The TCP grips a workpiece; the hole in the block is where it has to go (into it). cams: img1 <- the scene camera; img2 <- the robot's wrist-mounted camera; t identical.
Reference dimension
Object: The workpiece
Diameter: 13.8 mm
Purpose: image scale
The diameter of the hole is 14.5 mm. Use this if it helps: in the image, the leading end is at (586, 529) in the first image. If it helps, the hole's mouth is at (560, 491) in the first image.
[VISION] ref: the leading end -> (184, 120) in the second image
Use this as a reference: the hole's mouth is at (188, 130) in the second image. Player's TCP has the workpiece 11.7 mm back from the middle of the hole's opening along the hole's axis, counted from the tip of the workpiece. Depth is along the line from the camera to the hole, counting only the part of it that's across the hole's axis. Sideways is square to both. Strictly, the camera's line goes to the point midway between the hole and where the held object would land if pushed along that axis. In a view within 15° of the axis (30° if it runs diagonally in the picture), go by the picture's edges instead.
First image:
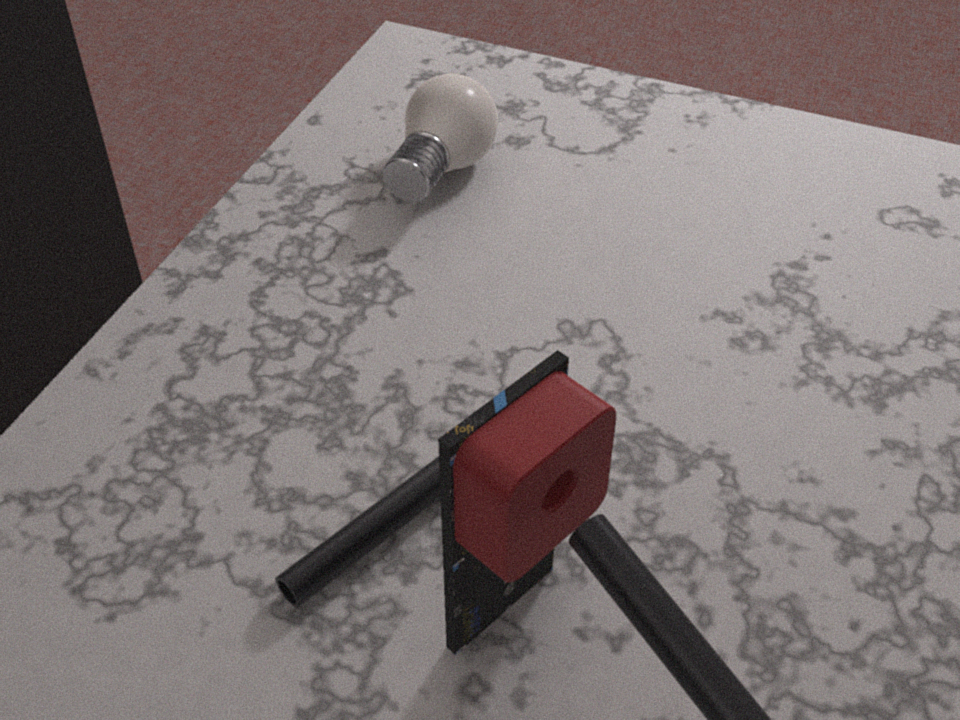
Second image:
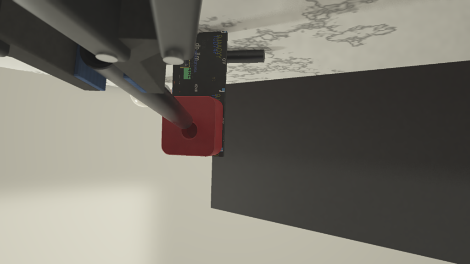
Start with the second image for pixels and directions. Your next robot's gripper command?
Swing the workpiece's rear end 7° toward the bottom of the picture and 11° away from the viewer, pivoting on its leading end. Move the workpiece 7.6 mm toward the bottom of the picture. Then slide it straight in.
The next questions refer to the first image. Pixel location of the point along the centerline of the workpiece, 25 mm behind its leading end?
(638, 593)
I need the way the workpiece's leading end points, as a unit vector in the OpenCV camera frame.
[-0.55, -0.67, 0.49]
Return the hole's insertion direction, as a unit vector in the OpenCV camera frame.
[-0.71, -0.50, 0.49]
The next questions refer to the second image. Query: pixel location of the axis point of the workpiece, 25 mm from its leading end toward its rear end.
(177, 114)
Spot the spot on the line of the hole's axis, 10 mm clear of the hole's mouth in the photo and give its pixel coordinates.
(184, 129)
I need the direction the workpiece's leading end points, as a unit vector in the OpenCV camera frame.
[0.01, 0.12, 0.99]
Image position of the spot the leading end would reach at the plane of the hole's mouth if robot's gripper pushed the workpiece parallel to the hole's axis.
(189, 121)
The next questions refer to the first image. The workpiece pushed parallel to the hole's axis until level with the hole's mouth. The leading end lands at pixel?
(558, 507)
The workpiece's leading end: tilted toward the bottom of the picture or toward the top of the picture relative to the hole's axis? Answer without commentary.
up
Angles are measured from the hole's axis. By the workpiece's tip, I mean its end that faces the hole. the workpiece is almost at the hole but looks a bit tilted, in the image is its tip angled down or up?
its tip is angled up.
